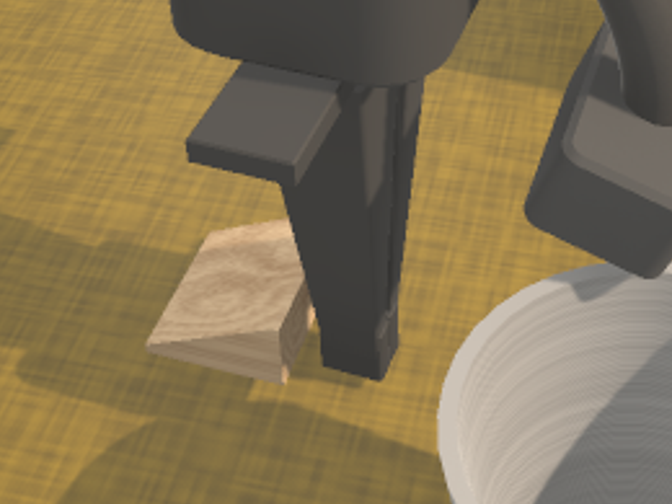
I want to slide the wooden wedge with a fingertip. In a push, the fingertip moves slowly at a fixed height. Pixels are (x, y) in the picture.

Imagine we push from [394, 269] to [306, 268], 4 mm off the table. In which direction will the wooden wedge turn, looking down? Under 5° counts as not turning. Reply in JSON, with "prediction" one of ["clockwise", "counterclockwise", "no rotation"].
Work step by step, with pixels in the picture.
In the picture, it goes mostly left.
The center of mass is at [260, 293]. Projected to the push's height, it's at [260, 301].
The push's line passes above the center of mass.
Pushing left, above the center of mass, turns it counterclockwise.
Answer: {"prediction": "counterclockwise"}
